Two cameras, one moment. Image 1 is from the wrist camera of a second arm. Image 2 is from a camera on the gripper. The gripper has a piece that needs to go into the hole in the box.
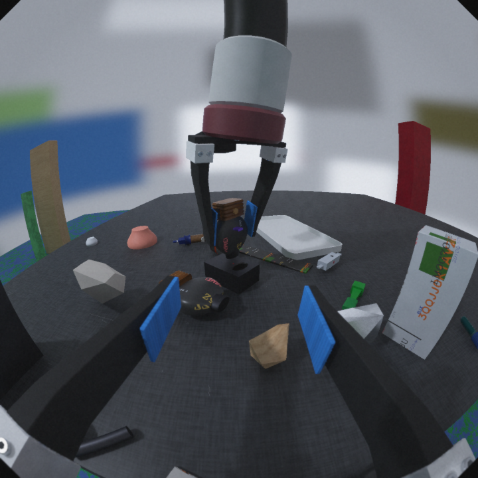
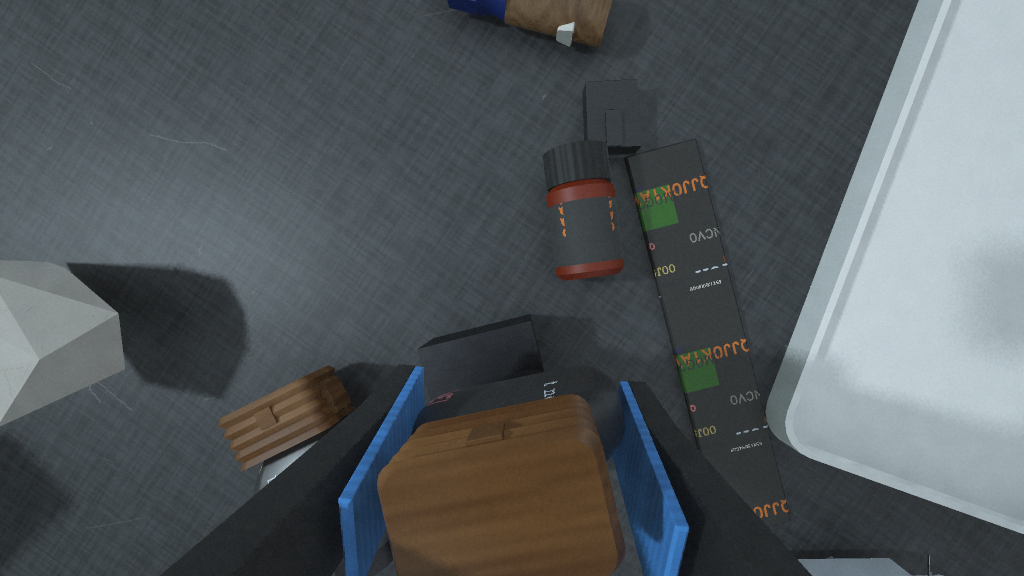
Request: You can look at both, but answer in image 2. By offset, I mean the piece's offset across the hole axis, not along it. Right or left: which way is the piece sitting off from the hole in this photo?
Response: right
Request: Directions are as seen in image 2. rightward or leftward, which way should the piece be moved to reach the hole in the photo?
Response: leftward
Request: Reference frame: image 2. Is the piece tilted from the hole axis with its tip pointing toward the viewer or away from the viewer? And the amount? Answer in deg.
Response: 0 deg
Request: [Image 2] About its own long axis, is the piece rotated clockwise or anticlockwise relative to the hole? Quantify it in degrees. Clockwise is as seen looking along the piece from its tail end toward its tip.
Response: clockwise, 1 deg
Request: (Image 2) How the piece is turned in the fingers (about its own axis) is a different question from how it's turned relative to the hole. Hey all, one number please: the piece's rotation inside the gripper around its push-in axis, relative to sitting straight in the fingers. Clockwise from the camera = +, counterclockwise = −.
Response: -17°
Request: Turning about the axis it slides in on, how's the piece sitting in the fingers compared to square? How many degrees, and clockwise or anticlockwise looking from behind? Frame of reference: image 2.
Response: 17 degrees anticlockwise
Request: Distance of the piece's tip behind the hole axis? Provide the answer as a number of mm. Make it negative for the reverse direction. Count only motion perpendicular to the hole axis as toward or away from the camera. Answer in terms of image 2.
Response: -24.3
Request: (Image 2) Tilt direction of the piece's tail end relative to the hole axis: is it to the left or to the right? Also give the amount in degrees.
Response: left, 3 deg
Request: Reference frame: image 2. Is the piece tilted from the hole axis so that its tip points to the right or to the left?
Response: right
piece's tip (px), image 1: (232, 255)
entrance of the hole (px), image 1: (239, 266)
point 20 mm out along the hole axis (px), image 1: (239, 250)
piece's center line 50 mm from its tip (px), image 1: (229, 217)
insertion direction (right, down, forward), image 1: [0.02, 0.94, 0.34]
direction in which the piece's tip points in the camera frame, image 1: [0.07, 0.93, 0.37]
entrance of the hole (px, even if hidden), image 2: (506, 459)
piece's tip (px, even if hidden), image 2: (524, 389)
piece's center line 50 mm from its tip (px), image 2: (509, 461)
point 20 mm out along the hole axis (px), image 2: (502, 493)
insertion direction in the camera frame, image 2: [0.03, -0.03, 1.00]
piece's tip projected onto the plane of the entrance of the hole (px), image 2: (524, 386)
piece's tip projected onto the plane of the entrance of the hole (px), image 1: (232, 257)
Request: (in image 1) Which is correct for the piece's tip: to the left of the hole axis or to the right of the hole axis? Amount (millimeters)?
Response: left, 8.3 mm
